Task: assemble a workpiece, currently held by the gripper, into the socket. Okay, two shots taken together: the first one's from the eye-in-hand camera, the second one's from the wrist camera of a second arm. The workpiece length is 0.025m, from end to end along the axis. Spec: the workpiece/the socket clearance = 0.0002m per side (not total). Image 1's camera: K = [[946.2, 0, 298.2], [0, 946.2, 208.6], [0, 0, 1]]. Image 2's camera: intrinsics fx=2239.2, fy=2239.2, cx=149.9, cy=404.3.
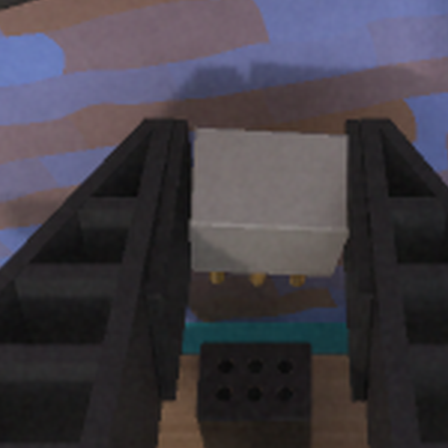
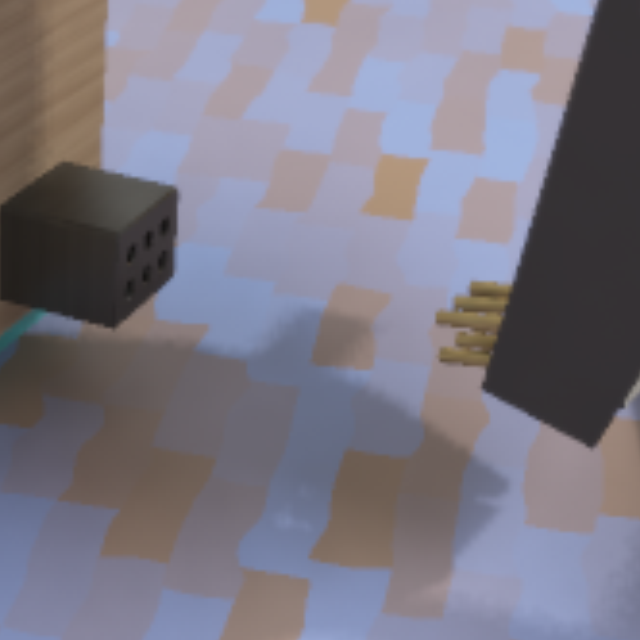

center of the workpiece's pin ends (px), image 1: [257, 258]
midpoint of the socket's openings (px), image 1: [255, 379]
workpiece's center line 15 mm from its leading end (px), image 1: [265, 214]
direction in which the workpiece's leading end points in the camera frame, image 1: [-0.10, 0.38, 0.92]
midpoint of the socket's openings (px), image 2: [147, 257]
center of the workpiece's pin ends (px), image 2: [457, 321]
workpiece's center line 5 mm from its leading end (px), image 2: [493, 324]
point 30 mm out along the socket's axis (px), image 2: [355, 307]
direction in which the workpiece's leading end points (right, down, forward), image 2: [-0.85, -0.11, 0.52]
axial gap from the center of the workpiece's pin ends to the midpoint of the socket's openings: 44.3 mm
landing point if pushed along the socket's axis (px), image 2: [141, 245]
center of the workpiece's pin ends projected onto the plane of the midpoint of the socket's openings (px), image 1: [267, 393]
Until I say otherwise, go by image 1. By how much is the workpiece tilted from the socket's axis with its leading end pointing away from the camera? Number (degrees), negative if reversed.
11
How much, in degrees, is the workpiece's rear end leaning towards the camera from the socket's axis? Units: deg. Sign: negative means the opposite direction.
11
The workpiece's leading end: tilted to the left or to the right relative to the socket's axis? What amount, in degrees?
4° left
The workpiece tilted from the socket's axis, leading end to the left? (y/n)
yes
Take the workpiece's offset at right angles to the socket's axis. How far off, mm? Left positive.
-1.8 mm
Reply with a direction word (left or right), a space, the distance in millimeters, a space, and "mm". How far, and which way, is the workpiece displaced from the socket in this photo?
right 1.8 mm
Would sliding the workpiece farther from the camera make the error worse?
No
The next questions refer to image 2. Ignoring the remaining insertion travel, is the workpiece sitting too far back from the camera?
No.
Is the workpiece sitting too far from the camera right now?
No
